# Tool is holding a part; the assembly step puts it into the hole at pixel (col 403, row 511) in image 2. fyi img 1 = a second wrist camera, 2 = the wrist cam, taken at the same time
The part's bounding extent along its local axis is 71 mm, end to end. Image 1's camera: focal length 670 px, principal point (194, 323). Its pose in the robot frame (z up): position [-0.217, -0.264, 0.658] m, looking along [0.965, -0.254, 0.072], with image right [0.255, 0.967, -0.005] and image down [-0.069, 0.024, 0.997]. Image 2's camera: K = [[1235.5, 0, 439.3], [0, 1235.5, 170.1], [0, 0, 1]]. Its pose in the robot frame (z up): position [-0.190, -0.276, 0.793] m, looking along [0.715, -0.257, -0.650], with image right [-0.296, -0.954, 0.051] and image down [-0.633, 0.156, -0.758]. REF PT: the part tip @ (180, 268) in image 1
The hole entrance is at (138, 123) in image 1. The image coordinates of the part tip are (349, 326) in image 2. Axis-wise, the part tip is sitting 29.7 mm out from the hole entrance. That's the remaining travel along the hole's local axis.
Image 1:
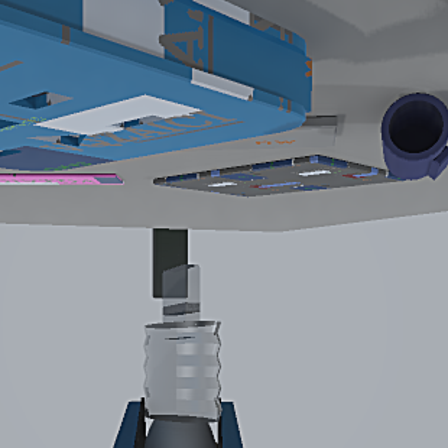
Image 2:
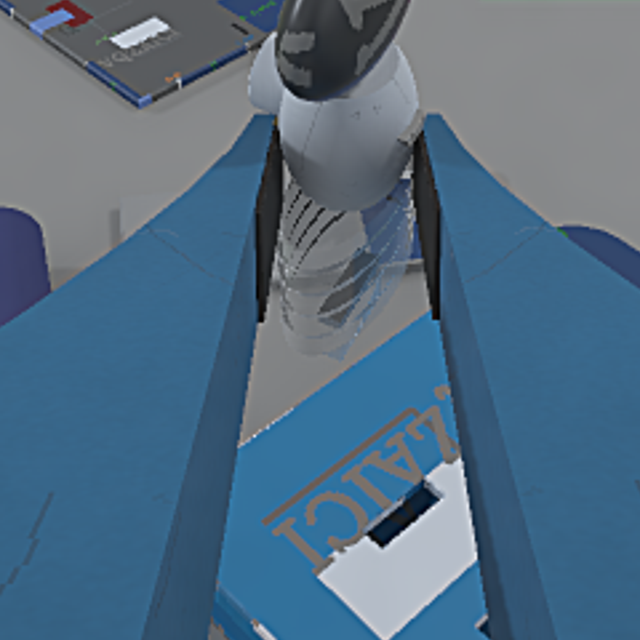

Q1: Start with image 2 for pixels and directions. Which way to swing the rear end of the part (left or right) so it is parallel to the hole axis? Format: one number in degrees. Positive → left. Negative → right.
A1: 0
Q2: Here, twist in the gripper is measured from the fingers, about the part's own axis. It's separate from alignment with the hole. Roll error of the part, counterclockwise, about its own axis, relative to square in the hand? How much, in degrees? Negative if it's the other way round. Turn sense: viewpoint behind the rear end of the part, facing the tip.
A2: -27
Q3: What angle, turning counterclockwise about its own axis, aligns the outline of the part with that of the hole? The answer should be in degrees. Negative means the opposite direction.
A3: -20
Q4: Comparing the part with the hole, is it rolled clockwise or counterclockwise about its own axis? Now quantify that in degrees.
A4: counterclockwise, 20°
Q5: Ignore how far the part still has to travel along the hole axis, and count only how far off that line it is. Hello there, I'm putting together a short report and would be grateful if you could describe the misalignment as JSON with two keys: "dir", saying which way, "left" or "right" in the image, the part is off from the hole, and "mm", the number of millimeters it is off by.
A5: {"dir": "left", "mm": 9}
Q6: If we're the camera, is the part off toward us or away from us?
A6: away from us
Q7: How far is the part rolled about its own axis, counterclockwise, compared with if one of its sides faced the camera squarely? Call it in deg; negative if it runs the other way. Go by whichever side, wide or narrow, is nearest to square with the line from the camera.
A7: -27
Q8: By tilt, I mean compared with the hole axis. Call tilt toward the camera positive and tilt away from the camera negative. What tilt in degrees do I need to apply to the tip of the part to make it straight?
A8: +8°
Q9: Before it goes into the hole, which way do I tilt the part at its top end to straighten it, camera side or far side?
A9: Far side
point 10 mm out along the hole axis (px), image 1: (138, 172)
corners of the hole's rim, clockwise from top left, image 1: (108, 126), (152, 115), (169, 119), (124, 129)
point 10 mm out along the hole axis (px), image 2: (405, 473)
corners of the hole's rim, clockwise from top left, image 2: (361, 528), (424, 477), (445, 494), (382, 547)
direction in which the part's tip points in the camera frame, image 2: [-0.05, 0.66, 0.75]
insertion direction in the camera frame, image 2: [-0.05, 0.76, 0.65]
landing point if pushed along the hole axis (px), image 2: (349, 449)
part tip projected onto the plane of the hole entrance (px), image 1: (181, 135)
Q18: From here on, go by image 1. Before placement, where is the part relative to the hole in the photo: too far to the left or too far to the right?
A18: It's too far to the right.
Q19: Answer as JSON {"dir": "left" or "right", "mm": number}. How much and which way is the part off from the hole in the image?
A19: {"dir": "right", "mm": 9}
